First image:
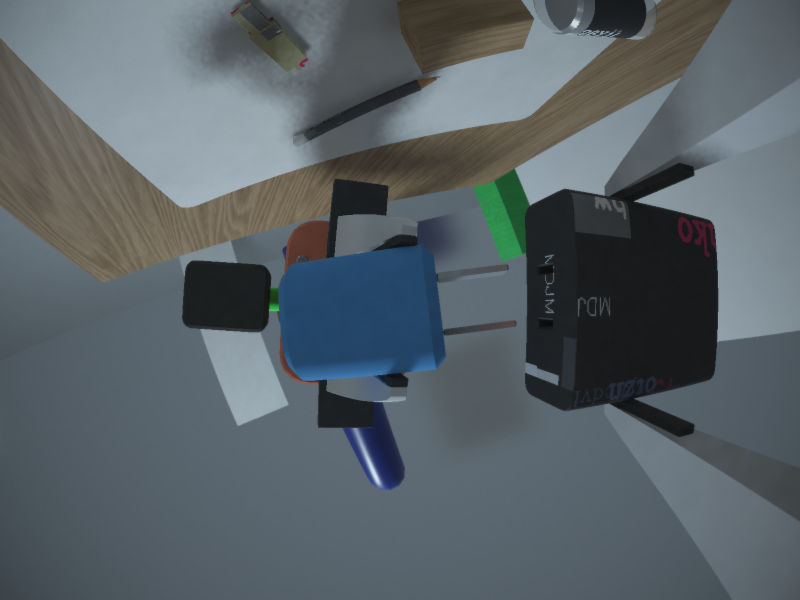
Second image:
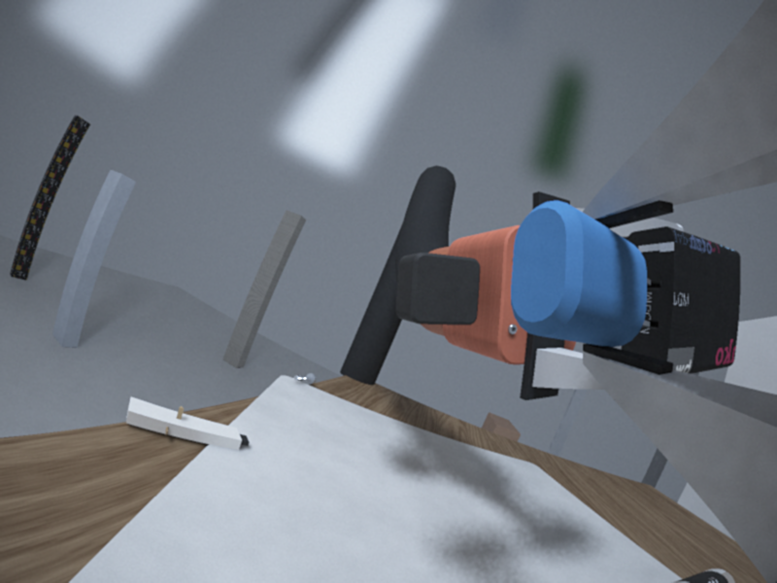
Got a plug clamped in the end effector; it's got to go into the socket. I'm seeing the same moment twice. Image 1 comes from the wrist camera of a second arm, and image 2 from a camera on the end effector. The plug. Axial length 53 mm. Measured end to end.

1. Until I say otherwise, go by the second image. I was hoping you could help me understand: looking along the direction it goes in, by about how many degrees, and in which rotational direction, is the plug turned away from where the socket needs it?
6° counterclockwise
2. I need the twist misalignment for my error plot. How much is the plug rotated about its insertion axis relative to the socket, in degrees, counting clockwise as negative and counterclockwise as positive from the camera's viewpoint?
6°
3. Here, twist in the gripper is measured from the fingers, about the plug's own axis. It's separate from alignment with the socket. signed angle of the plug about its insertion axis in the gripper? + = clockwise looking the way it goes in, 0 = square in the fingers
-4°
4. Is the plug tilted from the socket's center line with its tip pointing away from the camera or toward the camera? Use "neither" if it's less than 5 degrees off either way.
Away
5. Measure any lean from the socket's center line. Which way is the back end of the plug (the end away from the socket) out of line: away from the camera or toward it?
Toward it
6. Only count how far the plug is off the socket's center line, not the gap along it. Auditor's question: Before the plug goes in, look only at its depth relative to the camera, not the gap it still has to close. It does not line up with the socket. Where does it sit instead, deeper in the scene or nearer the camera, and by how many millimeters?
Nearer the camera, 2.3 mm
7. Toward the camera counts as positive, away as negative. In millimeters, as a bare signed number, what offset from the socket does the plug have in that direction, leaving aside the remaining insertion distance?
2.3
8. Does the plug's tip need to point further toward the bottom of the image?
No
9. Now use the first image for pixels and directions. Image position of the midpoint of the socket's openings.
(544, 296)
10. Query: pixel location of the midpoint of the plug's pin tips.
(510, 296)
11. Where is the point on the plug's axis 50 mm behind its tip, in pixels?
(303, 321)
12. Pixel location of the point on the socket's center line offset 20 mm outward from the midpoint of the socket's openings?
(465, 296)
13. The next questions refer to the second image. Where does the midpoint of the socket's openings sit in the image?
(651, 304)
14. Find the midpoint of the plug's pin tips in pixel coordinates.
(642, 303)
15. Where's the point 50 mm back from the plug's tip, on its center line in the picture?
(546, 266)
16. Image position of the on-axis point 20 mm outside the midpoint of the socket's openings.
(612, 301)
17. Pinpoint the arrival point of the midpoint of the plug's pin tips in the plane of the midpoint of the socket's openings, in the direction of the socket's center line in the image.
(656, 304)
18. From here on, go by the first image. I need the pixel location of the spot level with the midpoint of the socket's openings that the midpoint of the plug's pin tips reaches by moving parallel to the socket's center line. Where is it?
(540, 296)
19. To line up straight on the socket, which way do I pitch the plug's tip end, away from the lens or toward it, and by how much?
Away from the lens, 15°
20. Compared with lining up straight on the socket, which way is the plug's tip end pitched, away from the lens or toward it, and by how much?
Toward the lens, 15°
